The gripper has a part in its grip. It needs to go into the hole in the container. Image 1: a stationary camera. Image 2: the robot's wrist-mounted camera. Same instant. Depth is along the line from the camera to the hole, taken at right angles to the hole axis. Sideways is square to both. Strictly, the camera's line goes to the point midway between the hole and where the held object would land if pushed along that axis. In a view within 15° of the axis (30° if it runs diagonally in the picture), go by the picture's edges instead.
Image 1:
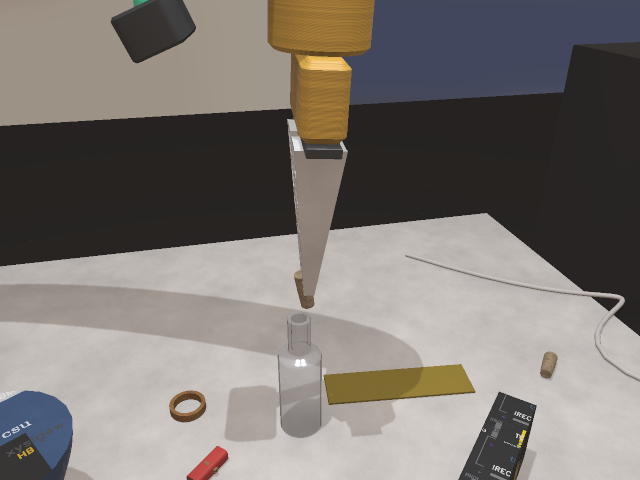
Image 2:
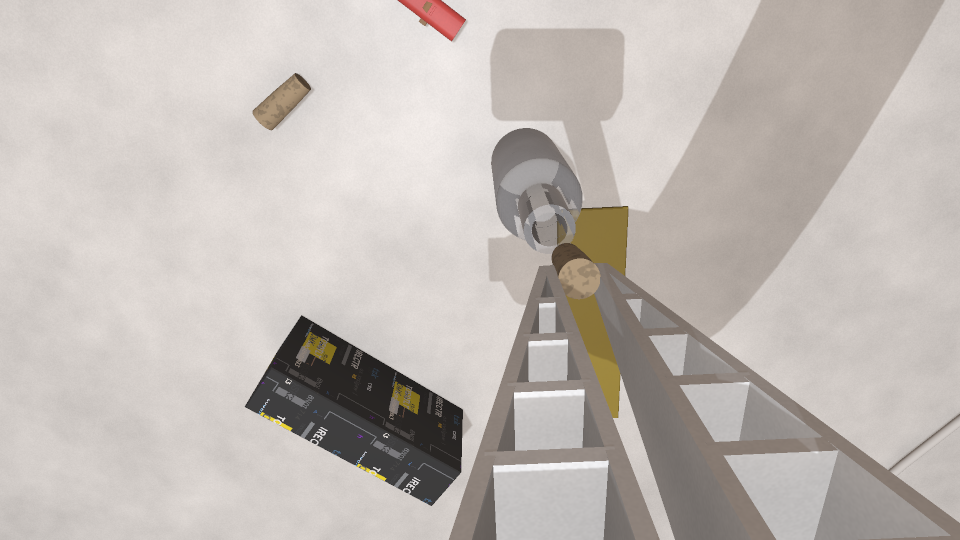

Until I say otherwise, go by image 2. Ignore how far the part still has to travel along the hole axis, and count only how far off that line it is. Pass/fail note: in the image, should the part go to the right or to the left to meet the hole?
To the left
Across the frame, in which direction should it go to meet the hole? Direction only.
left
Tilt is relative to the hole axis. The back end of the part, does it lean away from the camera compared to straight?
No
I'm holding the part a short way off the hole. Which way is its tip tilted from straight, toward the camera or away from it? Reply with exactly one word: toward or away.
away
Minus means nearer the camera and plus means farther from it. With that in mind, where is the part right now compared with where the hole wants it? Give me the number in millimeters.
+8 mm
